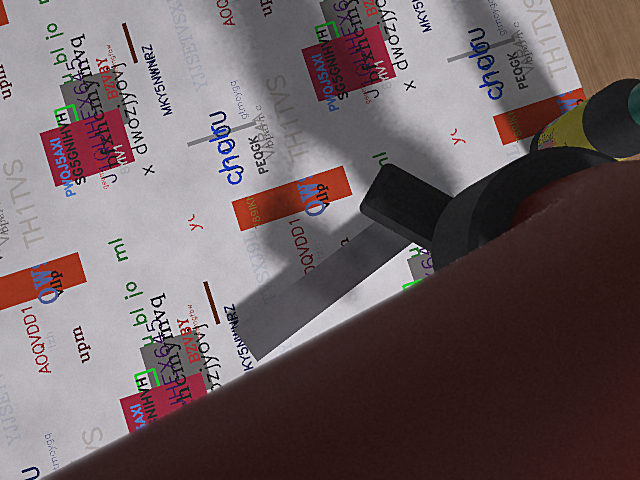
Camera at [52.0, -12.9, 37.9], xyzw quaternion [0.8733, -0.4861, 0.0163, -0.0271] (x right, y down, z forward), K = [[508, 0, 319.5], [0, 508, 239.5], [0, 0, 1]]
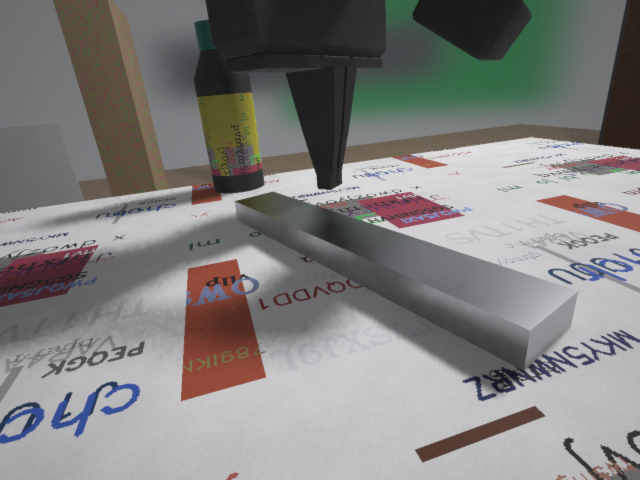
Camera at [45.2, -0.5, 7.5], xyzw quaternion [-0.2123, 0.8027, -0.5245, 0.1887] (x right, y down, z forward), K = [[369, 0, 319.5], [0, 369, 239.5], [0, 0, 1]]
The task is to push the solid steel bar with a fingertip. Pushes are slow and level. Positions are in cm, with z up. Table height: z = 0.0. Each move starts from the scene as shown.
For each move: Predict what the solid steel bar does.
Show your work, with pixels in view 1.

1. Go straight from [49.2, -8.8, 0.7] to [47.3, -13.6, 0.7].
Center of mass: [347, 266]
Path: [250, 275] to [293, 332]
Looking along the push, its line passes 6.0 cm right of the center of mass.
Pushing on the right turns it counterclockwise.
Answer: It slides, and turns counterclockwise by about 20° (seen from above).

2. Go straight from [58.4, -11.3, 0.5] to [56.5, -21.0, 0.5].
Center of mass: [347, 266]
Path: [344, 187] to [444, 278]
Looking along the push, its line passes 4.2 cm left of the center of mass.
Pushing on the left turns it clockwise.
Answer: It slides, and turns clockwise by about 35° (seen from above).

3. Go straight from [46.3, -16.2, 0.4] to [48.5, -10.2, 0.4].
Center of mass: [347, 266]
Path: [314, 362] to [262, 292]
Looking along the push, its line passes 6.1 cm left of the center of mass.
Pushing on the left turns it clockwise.
Answer: It slides, and turns clockwise by about 25° (seen from above).

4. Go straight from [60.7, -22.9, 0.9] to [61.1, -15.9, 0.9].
Center of mass: [347, 266]
Path: [496, 243] to [418, 187]
Looking along the push, its line passes 7.8 cm right of the center of mass.
Pushing on the right turns it counterclockwise.
Answer: It slides, and turns counterclockwise by about 15° (seen from above).

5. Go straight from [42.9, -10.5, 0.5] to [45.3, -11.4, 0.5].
Center of mass: [347, 266]
Path: [223, 361] to [252, 339]
The line of the push goes through the center of mass.
That leaves almost no lever to turn it.
Answer: It slides along with almost no turn.

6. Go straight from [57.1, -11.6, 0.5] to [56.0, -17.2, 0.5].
Center of mass: [347, 266]
Path: [339, 204] to [396, 255]
Looking along the push, its line passes 3.0 cm left of the center of mass.
Pushing on the left turns it clockwise.
Answer: It slides, and turns clockwise by about 25° (seen from above).

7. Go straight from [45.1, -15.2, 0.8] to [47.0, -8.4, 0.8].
Center of mass: [347, 266]
Path: [294, 371] to [229, 297]
Looking along the push, its line passes 7.9 cm left of the center of mass.
Pushing on the left turns it clockwise.
Answer: It slides, and turns clockwise by about 25° (seen from above).

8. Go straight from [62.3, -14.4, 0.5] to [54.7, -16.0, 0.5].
Center of mass: [347, 266]
Path: [408, 165] to [373, 262]
Looking along the push, its line passes 1.7 cm left of the center of mass.
Pushing on the left turns it clockwise.
Answer: It slides, and turns clockwise by about 20° (seen from above).
